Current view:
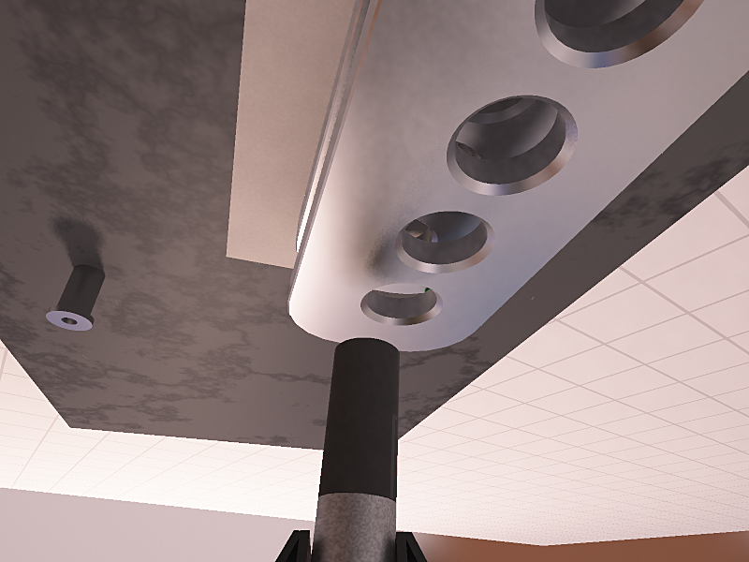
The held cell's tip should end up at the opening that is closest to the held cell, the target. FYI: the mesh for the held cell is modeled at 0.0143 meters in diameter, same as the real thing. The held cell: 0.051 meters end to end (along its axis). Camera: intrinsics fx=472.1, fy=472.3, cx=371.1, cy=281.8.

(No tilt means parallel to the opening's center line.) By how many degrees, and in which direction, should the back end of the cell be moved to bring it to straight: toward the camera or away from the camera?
3°, away from the camera

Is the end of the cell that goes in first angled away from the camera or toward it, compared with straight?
away

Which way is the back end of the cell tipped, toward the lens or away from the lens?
Toward the lens

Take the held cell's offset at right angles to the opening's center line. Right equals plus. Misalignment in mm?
-8 mm

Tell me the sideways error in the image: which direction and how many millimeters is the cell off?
Left, 8 mm

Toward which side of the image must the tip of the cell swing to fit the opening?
Left

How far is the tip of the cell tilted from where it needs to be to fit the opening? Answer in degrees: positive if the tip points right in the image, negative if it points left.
+2°

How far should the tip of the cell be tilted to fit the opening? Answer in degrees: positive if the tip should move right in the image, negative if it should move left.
-2°
